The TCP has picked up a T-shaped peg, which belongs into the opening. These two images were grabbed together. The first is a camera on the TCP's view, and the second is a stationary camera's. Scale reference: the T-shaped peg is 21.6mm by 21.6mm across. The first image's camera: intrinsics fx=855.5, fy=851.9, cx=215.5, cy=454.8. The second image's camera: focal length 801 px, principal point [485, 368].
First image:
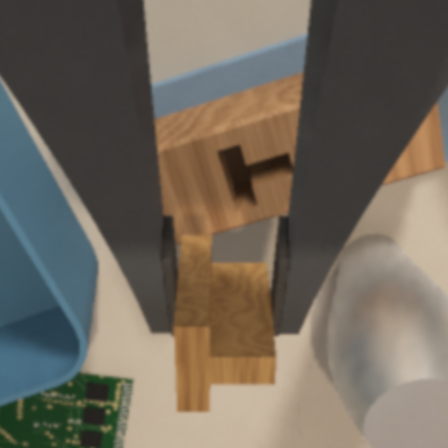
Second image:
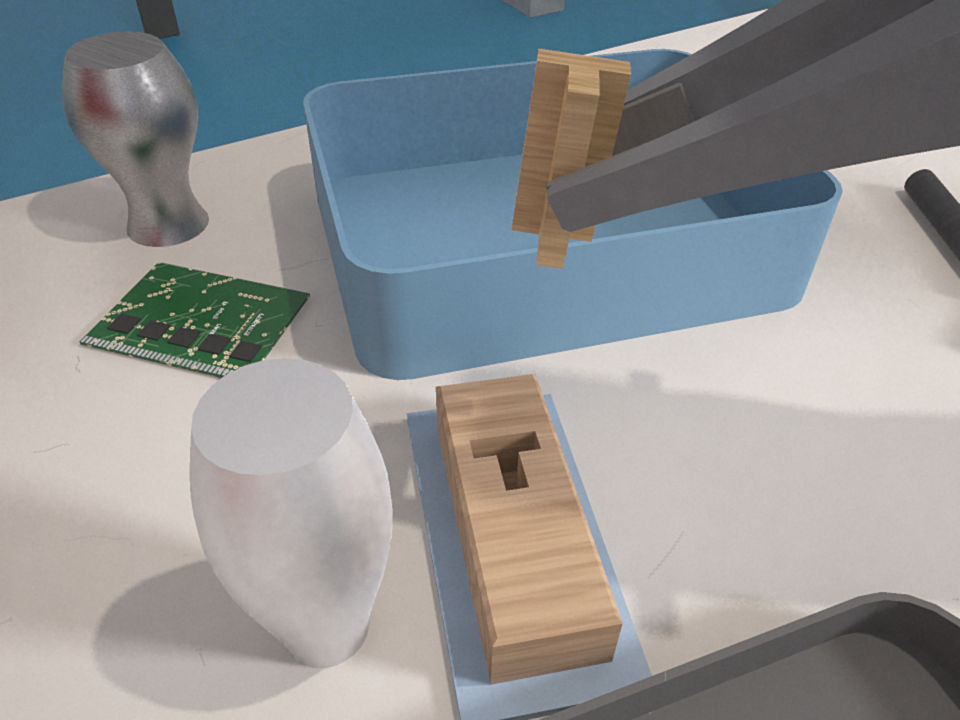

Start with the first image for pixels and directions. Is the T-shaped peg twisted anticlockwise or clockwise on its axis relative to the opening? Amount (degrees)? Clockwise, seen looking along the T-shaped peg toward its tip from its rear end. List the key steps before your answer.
Across its tip, its midline runs from [182, 275] to [266, 275]
Matched to the opening, that would run from [185, 286] to [265, 263]
So it's rolled about 17° clockwise
Final answer: clockwise, 17 degrees
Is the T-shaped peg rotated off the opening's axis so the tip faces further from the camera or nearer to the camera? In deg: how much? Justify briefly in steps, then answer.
Tip at [224, 275]
30 mm back along its center line: [225, 334]
If it were straight, that would be at [229, 343]
The difference has a component of 9.6 px nearer to the camera
At about 3.56 px/mm, that's 9.6 / 3.56 = 2.7 mm
Its rear end leans asin(2.7 / 30) = 5° that way, so its tip points further from the camera
Final answer: further, 5 degrees
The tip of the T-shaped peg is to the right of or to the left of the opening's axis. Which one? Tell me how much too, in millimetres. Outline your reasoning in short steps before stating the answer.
Tip at [224, 275], opening at [258, 172]
Gap along the axis ≈ 74.1 mm
Pushed straight in, it lands at [216, 152]
Its miss has a component of 39.7 px to the left
Scale that way ≈ 3.11 px/mm
Offset = 39.7 / 3.11 = 12.8 mm
Final answer: left, 12.8 mm
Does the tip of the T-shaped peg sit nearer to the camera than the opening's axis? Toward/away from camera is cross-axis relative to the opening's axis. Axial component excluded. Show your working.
The first image: tip at [224, 275], opening at [258, 172]
The second image: tip at [551, 243], opening at [509, 461]
Let g be the gap along the axis, d the offset away from the first image's camera, and s the offset to the right in the first image
s ≈ -12.8 mm
In the first image it looks 23.4 mm out along the axis: 0.43 g + 0.9 d + 0.05 s = 23.4
In the second image it looks 57.4 mm out along the axis: 0.63 g - 0.07 d - 0.77 s = 57.4
Solving: g = 74.5 mm, d = -8.9 mm
Final answer: yes
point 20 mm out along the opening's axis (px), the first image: [263, 201]
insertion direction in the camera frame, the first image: [-0.03, -0.69, 0.73]
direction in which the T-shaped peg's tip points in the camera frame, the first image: [0.01, -0.62, 0.78]
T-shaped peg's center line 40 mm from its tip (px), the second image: [579, 97]
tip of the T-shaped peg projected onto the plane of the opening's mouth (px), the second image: [534, 430]
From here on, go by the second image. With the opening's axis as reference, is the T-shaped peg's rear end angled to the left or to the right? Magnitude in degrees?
right, 5 degrees
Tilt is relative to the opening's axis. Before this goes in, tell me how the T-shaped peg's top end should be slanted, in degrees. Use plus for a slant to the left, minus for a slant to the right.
+5°
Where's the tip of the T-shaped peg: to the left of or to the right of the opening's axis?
right
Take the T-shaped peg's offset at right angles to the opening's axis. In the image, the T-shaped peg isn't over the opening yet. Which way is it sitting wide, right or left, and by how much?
Right, 7.0 mm
